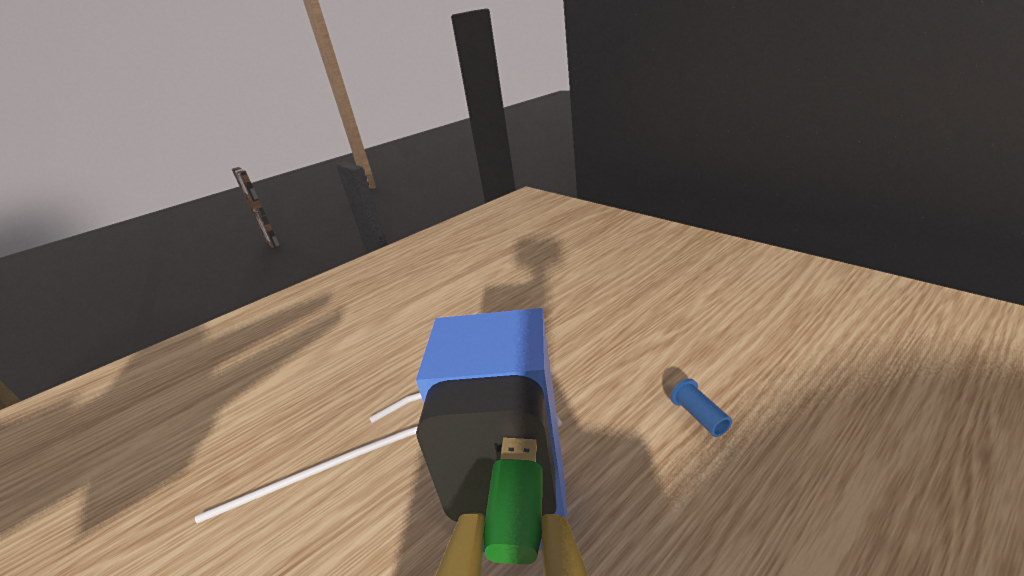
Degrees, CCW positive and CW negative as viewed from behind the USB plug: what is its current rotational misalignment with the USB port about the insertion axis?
-8°
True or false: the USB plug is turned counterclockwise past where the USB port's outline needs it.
False
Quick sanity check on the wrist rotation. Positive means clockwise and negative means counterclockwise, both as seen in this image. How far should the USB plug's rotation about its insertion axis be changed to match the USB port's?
-8°
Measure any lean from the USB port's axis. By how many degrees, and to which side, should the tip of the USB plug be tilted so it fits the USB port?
2° to the left
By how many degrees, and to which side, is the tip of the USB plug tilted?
2° to the right
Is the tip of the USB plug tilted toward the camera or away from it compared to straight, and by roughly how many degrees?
Away from the camera, 7°
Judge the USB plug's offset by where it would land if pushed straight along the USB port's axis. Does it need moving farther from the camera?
Yes.
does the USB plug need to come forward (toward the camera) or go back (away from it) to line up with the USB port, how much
back, 3 mm
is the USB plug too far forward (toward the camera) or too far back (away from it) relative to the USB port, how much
too far forward, 3 mm
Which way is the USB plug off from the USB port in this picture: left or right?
right
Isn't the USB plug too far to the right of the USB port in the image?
Yes
